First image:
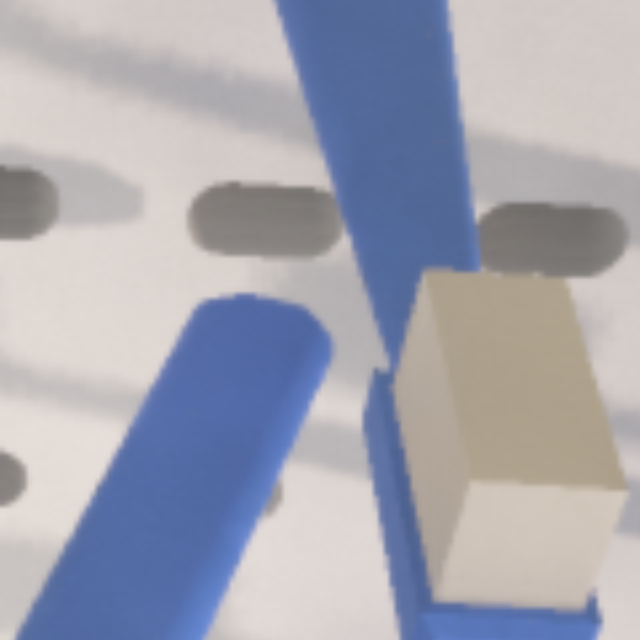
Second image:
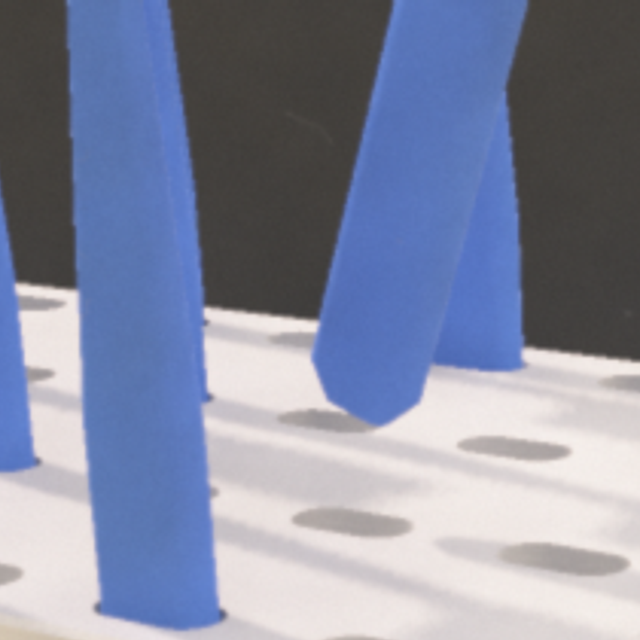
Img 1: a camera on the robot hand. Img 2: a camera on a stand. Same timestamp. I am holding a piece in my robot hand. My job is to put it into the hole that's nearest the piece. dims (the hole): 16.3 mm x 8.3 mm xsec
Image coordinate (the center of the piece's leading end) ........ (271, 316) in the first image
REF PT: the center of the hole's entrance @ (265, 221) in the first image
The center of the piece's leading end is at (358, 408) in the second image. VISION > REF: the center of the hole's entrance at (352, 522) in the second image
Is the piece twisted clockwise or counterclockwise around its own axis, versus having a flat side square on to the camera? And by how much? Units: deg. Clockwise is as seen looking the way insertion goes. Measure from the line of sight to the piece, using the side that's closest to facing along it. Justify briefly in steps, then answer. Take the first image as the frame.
Across its leading end, its midline runs from (229, 306) to (314, 326)
Square to the camera, that would run from (232, 296) to (311, 335)
So it's rolled about 15° counterclockwise
So: 15° counterclockwise
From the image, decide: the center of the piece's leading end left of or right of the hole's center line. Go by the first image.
left
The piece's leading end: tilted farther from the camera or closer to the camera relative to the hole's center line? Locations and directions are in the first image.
farther
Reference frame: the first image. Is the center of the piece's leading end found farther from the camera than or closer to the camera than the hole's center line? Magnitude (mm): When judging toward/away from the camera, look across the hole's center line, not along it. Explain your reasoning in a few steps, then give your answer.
The first image: leading end at (271, 316), hole at (265, 221)
The second image: leading end at (358, 408), hole at (352, 522)
Let g be the gap along the axis, d the offset away from the first image's camera, and s the offset to the right in the first image
s ≈ -0.7 mm
In the first image it looks 8.9 mm out along the axis: 0.54 g + 0.84 d = 8.9
In the second image it looks 13.1 mm out along the axis: 0.95 g + 0.28 d + 0.1 s = 13.1
Solving: g = 13.3 mm, d = 2.1 mm
So: 2.1 mm farther
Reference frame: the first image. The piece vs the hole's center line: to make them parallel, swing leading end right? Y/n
no
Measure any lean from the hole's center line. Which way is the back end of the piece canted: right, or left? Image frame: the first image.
It's canted left.
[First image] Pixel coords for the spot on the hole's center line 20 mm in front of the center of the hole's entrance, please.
(282, 337)
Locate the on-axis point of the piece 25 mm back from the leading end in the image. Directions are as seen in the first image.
(200, 458)
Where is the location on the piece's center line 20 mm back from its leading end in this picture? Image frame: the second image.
(397, 253)
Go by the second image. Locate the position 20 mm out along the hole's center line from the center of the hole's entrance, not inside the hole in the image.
(342, 355)
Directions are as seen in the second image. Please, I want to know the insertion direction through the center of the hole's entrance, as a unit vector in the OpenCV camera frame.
[0.03, 0.93, 0.38]
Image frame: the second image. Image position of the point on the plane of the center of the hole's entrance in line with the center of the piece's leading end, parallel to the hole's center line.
(364, 517)
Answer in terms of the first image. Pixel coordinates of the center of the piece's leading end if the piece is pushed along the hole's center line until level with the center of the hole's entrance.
(261, 241)
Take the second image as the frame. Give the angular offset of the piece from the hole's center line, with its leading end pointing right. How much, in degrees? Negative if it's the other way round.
-16
